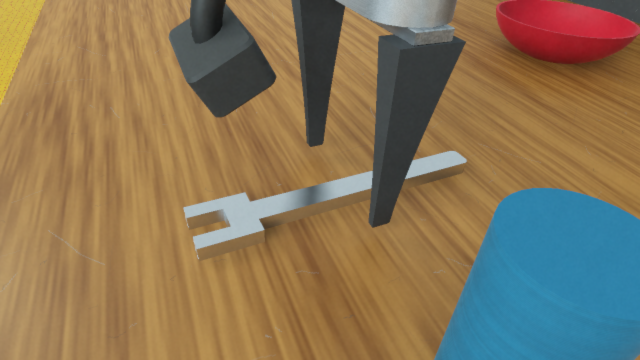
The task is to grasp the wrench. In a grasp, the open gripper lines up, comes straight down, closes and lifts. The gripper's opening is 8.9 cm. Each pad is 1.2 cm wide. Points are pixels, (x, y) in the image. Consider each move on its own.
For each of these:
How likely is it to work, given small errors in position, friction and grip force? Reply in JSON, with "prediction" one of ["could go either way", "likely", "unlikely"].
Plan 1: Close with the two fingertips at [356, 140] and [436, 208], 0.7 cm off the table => {"prediction": "could go either way"}
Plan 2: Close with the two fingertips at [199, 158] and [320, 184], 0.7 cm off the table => {"prediction": "unlikely"}
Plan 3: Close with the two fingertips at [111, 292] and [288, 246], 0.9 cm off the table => {"prediction": "unlikely"}
